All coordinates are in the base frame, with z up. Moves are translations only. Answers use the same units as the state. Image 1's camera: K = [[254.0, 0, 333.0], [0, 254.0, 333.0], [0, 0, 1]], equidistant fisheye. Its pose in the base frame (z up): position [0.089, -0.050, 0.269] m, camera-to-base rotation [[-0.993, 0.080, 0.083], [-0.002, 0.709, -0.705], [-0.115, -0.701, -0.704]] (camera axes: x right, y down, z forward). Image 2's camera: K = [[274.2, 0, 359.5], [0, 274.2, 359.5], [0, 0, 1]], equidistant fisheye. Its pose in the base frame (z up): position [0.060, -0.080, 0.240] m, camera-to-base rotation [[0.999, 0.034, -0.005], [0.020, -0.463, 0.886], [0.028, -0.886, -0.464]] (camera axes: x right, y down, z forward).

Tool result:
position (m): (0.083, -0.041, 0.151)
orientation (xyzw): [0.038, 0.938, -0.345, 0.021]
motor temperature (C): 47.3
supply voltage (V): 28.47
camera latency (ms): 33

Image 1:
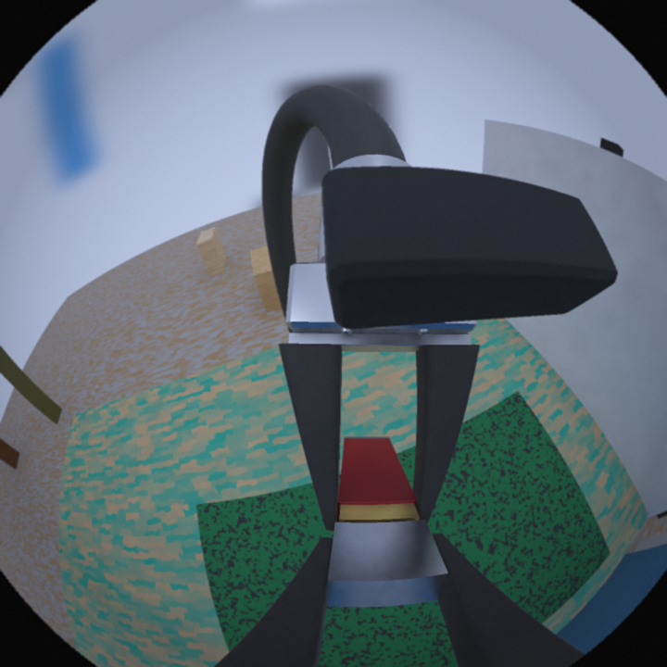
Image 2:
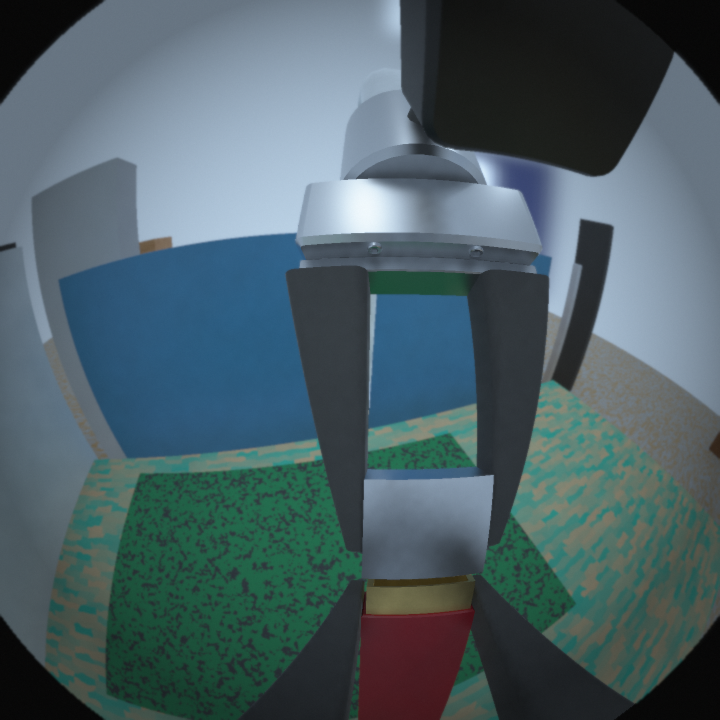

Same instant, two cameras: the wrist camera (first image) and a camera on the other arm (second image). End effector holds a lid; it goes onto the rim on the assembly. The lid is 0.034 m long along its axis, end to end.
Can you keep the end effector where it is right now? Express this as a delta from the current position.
(0.000, 0.000, 0.000)

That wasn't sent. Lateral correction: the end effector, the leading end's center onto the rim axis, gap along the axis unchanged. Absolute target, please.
(0.083, -0.041, 0.151)
